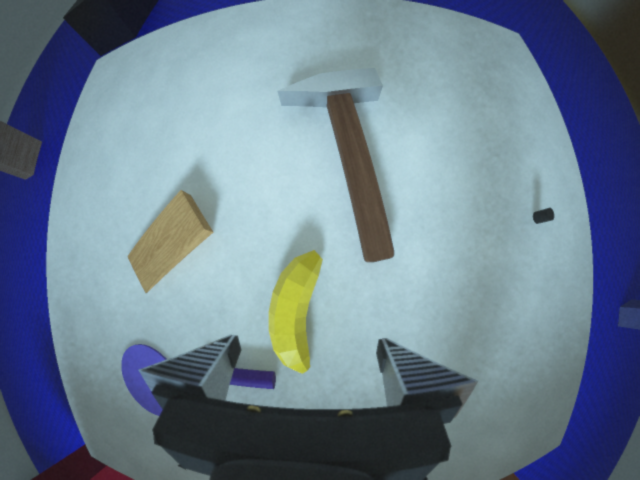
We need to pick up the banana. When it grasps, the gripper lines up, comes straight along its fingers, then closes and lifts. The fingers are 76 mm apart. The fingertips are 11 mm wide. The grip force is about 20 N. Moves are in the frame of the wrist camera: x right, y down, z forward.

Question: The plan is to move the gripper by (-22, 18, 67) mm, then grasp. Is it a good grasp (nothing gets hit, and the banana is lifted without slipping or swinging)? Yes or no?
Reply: No

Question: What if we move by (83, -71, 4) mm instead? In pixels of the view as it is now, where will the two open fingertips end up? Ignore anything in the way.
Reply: (390, 216) and (499, 220)

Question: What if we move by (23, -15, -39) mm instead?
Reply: (263, 350) and (451, 344)
